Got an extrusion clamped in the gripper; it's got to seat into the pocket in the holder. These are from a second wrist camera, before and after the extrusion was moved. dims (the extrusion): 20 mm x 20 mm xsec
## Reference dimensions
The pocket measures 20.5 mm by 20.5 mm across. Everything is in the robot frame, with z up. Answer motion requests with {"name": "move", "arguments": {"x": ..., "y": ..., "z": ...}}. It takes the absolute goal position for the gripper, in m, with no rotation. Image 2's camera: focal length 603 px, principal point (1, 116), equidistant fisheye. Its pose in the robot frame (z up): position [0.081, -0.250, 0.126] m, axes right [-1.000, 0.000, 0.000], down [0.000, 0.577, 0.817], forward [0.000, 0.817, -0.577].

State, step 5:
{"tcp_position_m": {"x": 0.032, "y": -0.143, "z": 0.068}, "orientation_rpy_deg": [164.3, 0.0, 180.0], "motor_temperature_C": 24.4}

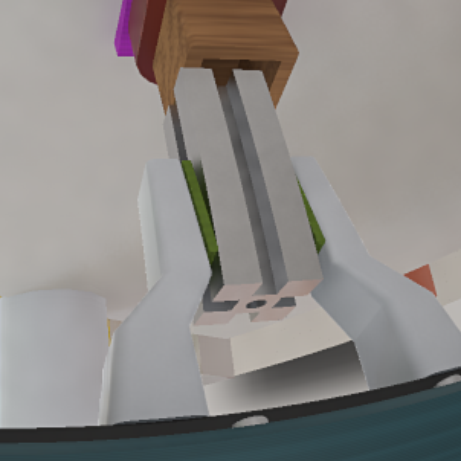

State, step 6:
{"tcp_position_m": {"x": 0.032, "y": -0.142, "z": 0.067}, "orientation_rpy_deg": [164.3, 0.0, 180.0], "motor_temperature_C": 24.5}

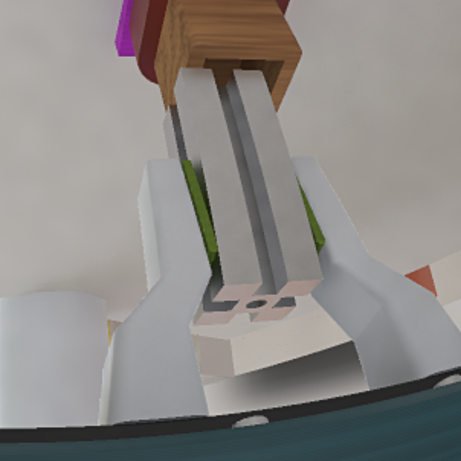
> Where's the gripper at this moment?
{"x": 0.032, "y": -0.142, "z": 0.067}
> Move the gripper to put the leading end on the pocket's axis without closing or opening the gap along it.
{"name": "move", "arguments": {"x": 0.025, "y": -0.143, "z": 0.067}}
